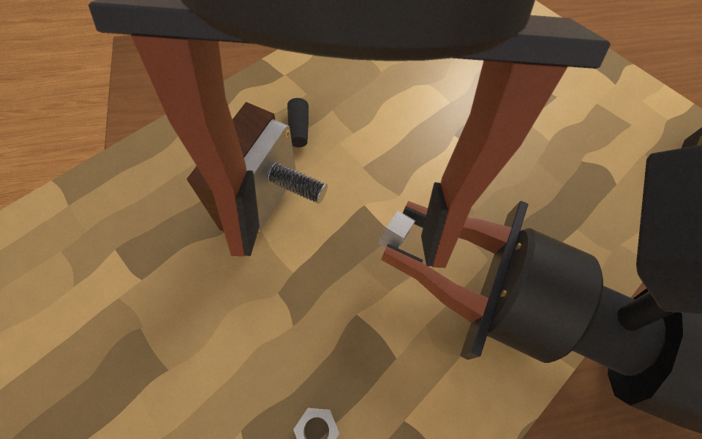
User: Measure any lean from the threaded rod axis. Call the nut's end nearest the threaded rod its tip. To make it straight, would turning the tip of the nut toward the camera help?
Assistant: Yes

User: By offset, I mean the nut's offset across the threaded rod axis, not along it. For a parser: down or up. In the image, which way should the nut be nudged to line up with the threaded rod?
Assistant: up

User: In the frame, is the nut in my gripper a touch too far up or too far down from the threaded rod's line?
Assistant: down

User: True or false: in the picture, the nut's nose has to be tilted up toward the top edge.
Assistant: False
